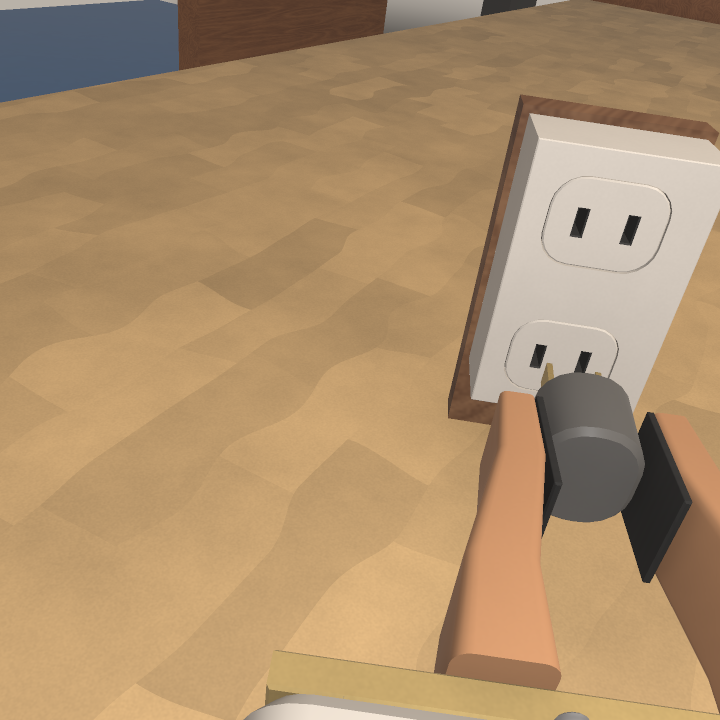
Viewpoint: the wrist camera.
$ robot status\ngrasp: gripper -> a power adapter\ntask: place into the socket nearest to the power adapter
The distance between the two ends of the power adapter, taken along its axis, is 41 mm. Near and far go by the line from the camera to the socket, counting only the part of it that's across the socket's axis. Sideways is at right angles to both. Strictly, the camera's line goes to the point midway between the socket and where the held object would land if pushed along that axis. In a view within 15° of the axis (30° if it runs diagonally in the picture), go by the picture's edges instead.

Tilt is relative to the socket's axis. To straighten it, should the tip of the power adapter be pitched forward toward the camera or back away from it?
The tip should be pitched forward toward the camera.

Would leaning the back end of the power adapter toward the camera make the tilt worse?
Yes

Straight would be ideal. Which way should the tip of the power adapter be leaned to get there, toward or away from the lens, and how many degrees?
Toward the lens, 2°

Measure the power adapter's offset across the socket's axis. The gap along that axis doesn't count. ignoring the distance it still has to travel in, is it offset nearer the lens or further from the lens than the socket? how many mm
nearer the lens, 3.2 mm

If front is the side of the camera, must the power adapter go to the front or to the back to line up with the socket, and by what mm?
To the back, 3.2 mm.

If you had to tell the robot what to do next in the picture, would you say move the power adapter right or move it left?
I'd say move it left.

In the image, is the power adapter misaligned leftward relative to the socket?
No

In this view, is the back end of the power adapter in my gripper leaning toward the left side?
Yes

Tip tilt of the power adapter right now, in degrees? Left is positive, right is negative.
-3°

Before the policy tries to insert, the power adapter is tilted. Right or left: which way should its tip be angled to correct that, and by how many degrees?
Left, 3 degrees
